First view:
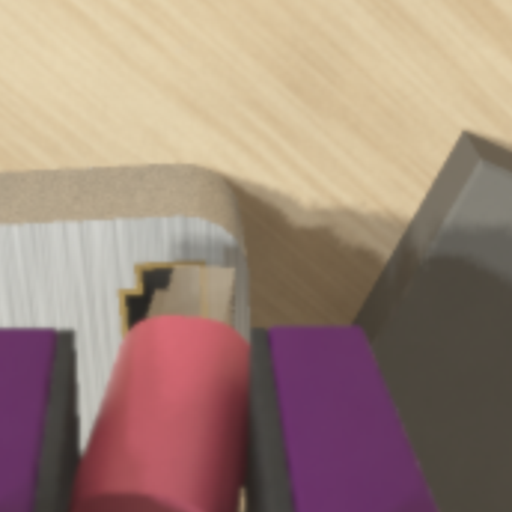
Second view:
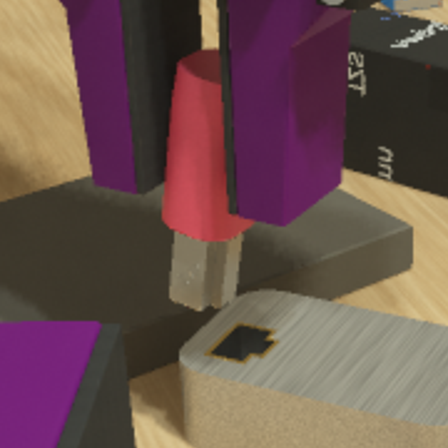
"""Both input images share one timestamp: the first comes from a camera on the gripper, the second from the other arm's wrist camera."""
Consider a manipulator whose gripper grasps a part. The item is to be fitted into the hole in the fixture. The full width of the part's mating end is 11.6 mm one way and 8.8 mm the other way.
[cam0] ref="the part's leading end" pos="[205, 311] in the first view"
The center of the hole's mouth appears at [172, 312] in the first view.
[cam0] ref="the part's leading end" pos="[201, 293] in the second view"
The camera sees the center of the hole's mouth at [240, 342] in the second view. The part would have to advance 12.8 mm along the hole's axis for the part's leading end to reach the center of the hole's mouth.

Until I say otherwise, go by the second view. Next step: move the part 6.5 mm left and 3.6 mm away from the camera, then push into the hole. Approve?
Not yet. That move goes the wrong way. Swing the part's rear end 9° left and 2° away from the camera, pivoting on its tip. Turn it 3° counterclockwise, as seen from its rear end. Shift the part 6.5 mm right and 3.6 mm away from the camera. Then slide it straight in.
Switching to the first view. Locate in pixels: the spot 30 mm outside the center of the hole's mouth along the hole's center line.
[174, 443]
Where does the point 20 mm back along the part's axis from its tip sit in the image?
[180, 410]
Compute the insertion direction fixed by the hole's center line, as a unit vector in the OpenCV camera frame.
[-0.01, -0.51, 0.86]
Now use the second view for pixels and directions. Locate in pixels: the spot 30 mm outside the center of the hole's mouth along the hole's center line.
[232, 196]
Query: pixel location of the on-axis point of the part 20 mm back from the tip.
[212, 194]
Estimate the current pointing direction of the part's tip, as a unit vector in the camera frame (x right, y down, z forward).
[-0.17, 0.82, 0.54]
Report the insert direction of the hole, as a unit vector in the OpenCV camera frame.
[-0.02, 0.84, 0.54]
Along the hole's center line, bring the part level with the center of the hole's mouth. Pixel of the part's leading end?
[206, 354]
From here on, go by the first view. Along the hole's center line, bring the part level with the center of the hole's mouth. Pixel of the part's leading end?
[201, 263]
